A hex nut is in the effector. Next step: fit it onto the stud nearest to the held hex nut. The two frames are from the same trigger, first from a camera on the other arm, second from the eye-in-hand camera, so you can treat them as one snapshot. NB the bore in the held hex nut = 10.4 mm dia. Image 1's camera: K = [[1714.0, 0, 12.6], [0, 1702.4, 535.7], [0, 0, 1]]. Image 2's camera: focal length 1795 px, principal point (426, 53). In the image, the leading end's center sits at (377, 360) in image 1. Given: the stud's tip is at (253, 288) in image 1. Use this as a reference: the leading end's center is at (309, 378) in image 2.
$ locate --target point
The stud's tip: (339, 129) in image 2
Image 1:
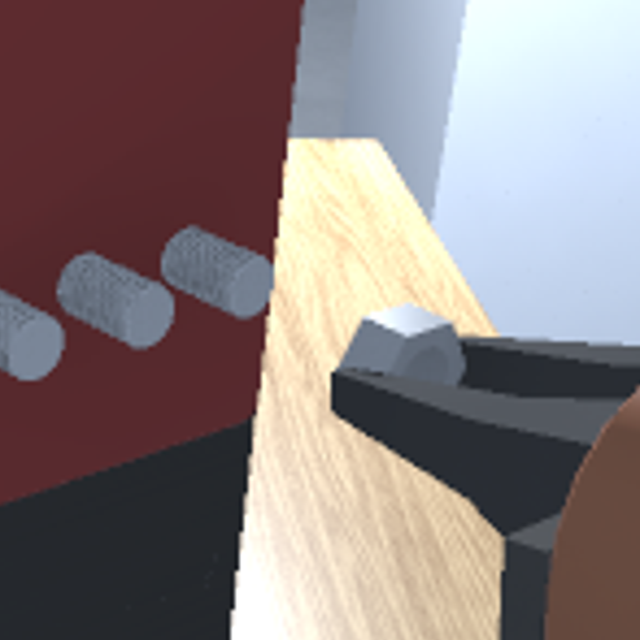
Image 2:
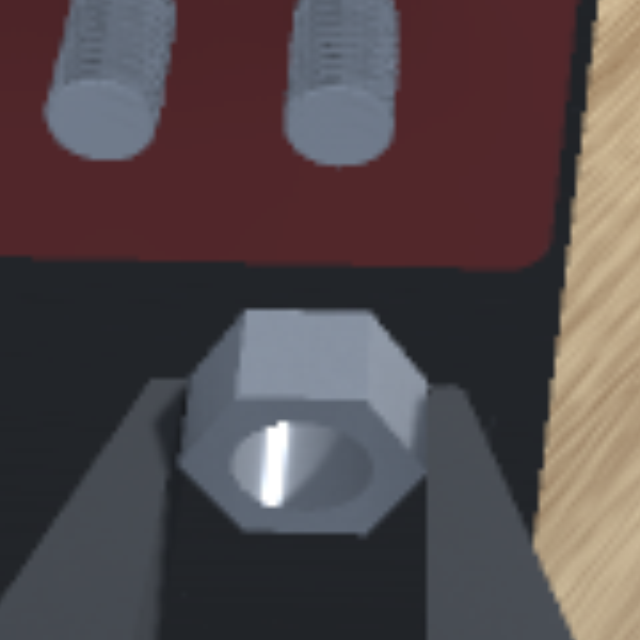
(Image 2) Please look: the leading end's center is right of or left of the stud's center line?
left

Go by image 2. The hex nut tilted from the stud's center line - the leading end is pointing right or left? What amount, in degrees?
right, 0.6°

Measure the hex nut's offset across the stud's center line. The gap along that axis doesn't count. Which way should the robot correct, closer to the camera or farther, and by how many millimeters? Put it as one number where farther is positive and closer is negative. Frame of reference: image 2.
-1.8 mm

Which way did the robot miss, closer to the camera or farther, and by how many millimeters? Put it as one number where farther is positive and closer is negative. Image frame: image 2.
+1.8 mm
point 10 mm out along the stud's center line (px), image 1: (300, 309)
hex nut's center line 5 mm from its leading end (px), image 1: (403, 373)
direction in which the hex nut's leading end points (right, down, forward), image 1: [-0.59, -0.42, 0.68]
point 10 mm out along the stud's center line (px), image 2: (334, 209)
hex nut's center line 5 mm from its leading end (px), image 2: (305, 430)
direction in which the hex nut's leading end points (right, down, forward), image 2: [0.01, -0.64, 0.77]
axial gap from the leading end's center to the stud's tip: 26.6 mm
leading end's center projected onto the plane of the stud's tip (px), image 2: (325, 143)
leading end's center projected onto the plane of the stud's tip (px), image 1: (247, 300)

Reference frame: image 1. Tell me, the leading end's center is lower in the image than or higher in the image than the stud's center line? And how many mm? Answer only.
lower, 2.1 mm

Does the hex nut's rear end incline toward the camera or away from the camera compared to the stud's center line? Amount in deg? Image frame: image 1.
toward, 0.5°
